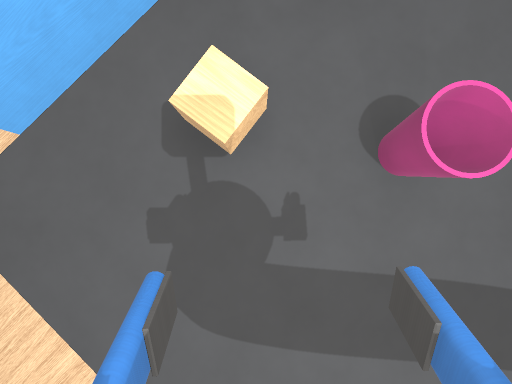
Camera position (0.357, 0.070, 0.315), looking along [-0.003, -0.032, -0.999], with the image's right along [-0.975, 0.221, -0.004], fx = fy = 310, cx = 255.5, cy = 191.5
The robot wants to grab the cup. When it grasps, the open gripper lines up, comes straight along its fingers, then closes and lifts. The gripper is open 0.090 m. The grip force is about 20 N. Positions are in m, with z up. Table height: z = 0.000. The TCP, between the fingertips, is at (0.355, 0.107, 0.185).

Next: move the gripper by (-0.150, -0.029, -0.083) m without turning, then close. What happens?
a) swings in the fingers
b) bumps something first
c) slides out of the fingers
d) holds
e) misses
c

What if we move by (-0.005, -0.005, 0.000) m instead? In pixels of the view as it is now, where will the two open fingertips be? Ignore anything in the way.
(184, 275) and (400, 271)

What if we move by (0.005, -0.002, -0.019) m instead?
(173, 277) and (362, 273)

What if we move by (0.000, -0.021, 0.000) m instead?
(163, 241) and (379, 236)

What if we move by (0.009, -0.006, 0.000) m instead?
(150, 282) and (367, 277)
